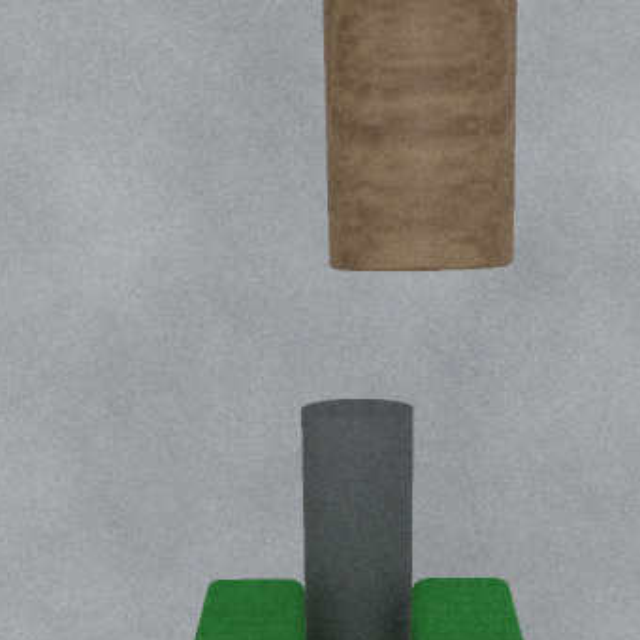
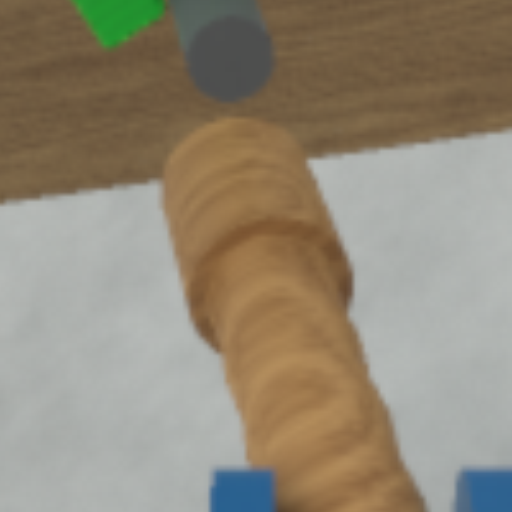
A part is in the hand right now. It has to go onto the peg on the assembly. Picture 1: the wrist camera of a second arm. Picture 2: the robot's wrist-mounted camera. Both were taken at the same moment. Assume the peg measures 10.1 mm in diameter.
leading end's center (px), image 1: [421, 266]
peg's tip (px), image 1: [357, 408]
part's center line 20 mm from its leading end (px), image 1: [419, 35]
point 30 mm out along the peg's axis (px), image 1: [355, 50]
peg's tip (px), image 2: [231, 59]
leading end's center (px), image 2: [236, 187]
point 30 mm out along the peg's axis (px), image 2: [270, 180]
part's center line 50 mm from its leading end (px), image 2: [323, 451]
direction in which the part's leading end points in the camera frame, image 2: [-0.19, -0.64, 0.74]
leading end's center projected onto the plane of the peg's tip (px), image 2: [222, 141]
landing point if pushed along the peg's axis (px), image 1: [419, 393]
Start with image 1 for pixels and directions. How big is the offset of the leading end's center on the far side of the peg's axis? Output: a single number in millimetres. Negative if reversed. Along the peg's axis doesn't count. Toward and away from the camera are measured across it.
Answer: 8.0
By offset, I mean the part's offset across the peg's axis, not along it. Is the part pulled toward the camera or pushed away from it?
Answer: pushed
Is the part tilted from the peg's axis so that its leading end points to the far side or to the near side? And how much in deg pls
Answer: near side, 1.1 degrees
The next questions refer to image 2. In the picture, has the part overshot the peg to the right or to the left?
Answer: It has overshot to the left.
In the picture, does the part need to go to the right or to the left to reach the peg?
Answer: It needs to go to the right.
